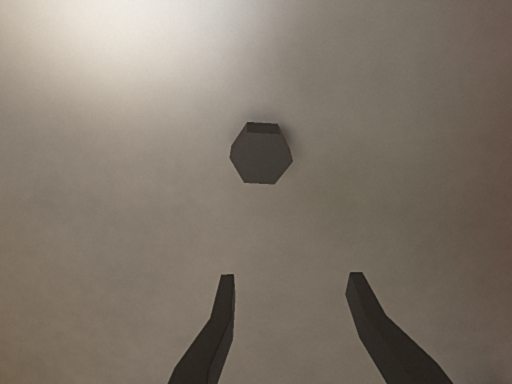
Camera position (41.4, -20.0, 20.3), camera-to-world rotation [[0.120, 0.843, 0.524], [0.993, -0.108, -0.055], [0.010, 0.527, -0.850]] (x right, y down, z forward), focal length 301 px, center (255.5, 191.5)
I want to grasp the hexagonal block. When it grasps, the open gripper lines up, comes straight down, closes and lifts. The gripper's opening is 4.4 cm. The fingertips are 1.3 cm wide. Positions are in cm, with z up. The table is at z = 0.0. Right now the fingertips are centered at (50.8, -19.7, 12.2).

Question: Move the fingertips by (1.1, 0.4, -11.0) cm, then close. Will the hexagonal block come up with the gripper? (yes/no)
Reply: no

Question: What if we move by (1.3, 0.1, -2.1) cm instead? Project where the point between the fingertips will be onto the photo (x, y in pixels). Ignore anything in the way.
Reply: (290, 269)

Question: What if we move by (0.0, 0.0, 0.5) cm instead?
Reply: (292, 294)

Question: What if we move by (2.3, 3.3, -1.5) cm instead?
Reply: (361, 286)

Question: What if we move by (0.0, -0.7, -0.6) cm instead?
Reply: (273, 274)

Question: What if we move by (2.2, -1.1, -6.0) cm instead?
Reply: (264, 233)

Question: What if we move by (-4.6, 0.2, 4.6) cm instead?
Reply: (315, 311)

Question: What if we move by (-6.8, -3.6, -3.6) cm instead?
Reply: (176, 97)

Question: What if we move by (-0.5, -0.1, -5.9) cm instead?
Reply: (277, 194)
